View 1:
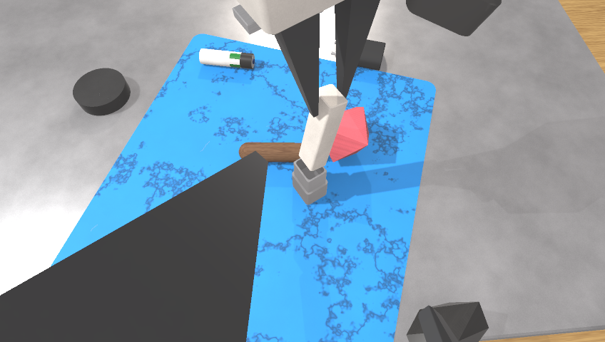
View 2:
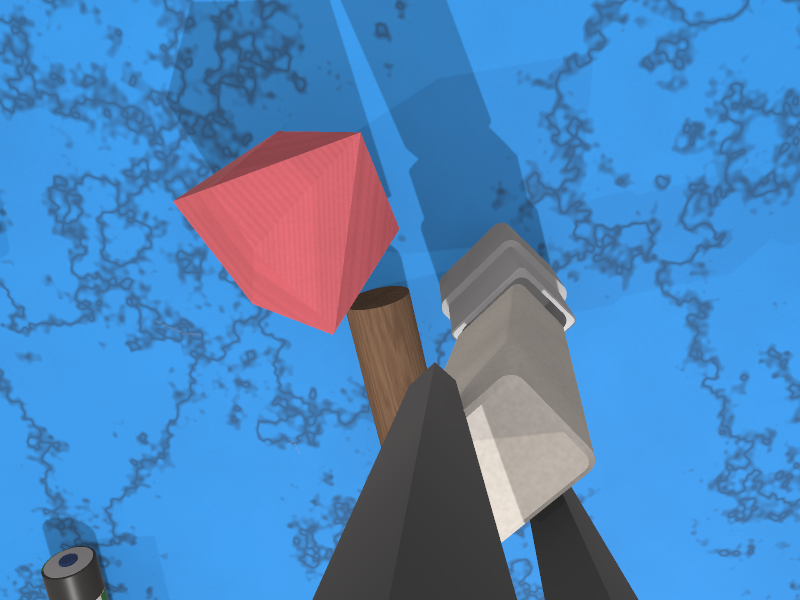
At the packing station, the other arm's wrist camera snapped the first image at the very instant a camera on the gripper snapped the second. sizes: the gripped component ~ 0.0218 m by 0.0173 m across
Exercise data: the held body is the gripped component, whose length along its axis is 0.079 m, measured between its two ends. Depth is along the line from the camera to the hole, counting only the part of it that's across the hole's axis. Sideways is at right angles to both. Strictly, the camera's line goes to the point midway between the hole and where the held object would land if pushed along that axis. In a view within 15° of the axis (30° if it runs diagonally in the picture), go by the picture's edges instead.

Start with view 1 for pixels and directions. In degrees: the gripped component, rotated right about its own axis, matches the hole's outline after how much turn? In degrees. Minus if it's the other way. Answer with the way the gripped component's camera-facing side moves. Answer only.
1
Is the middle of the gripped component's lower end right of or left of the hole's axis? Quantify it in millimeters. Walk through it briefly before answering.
Tip at (312, 160), hole at (310, 166)
Gap along the axis ≈ 8.6 mm
Pushed straight in, it lands at (311, 164)
Its miss has a component of 1.7 px right
Scale that way ≈ 1.09 px/mm
Offset = 1.7 / 1.09 = 1.6 mm
Answer: Right, 1.6 mm
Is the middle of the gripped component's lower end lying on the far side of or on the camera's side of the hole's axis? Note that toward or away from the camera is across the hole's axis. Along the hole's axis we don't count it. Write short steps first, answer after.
View 1: tip at (312, 160), hole at (310, 166)
View 2: tip at (509, 335), hole at (513, 327)
Let g be the gap along the axis, d the offset away from view 1's camera, and s the offset to the right in view 1
s ≈ 1.6 mm
In view 1 it looks 5.8 mm out along the axis: 0.5 g + 0.87 d = 5.8
In view 2 it looks -1.5 mm across the axis (right is positive): -0.98 d + 0.18 s = -1.5
Solving: g = 8.4 mm, d = 1.8 mm
Answer: Far side
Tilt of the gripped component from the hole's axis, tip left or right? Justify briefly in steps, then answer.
Tip at (312, 160)
50 mm back along its center line: (323, 122)
If it were straight, that would be at (313, 127)
The difference has a component of 10.1 px right
At about 1.27 px/mm, that's 10.1 / 1.27 = 8.0 mm
Its back end leans asin(8.0 / 50) = 9° that way, so its tip points left
Answer: Left
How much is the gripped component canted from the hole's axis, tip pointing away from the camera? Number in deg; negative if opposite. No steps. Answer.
-7
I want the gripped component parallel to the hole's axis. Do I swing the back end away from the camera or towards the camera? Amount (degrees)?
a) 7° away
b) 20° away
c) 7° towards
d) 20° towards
c
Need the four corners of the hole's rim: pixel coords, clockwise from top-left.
(294, 162), (311, 153), (325, 170), (308, 180)
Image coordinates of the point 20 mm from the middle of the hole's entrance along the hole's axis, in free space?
(310, 155)
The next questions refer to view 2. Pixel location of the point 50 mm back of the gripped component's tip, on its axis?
(503, 399)
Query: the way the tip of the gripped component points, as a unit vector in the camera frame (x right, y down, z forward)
[0.18, -0.18, 0.97]
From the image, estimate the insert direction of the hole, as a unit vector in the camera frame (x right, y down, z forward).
[0.03, -0.31, 0.95]
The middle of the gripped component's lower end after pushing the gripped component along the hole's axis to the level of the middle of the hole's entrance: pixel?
(505, 323)
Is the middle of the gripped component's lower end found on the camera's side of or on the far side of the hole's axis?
Camera's side
